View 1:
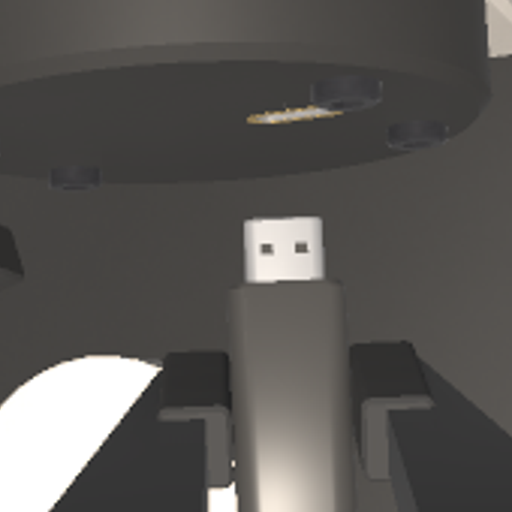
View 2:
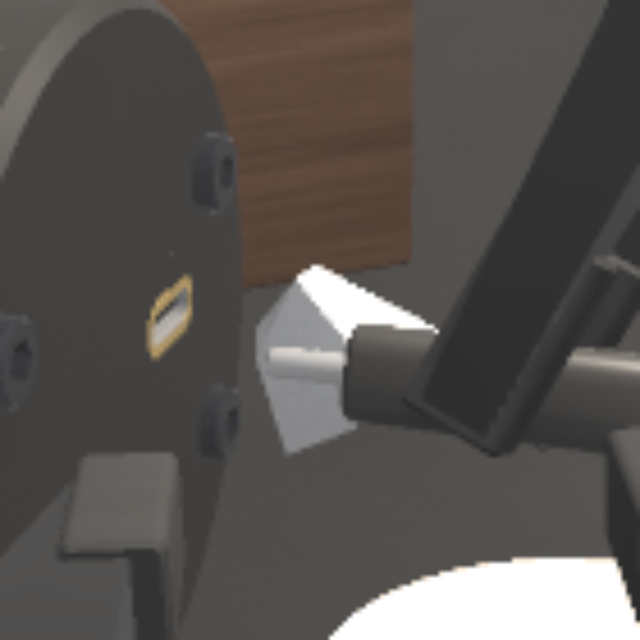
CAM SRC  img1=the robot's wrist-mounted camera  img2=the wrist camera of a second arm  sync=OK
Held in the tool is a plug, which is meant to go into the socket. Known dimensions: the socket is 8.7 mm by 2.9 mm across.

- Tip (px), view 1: [282, 219]
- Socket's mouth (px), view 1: [295, 114]
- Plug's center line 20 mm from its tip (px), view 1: [291, 407]
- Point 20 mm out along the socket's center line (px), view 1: [304, 303]
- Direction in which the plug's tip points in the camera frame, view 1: [-0.04, -0.99, 0.12]
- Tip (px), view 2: [280, 362]
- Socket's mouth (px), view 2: [170, 316]
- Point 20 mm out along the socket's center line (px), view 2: [399, 343]
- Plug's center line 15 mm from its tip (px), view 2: [458, 383]
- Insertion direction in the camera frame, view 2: [-0.94, -0.11, 0.32]
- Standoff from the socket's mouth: 10.6 mm
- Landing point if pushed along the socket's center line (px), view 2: [159, 347]
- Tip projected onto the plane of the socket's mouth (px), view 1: [277, 121]
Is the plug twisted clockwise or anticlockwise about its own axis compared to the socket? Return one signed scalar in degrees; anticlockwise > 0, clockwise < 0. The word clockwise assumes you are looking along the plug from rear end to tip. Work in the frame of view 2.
-23
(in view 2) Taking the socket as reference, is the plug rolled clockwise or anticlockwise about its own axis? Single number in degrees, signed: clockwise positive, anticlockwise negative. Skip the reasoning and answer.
23
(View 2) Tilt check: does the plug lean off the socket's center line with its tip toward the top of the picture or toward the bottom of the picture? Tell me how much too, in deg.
0°
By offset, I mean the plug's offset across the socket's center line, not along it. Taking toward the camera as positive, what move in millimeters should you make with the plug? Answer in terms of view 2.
-1.7 mm
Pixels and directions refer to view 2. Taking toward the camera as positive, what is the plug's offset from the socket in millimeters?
1.7 mm
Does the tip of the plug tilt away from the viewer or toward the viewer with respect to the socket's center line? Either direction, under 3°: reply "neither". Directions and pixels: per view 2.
neither
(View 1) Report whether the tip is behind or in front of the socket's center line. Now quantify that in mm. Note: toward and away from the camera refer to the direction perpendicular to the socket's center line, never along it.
2.6 mm behind
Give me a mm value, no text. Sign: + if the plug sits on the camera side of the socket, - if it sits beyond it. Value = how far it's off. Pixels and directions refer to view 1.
-2.6
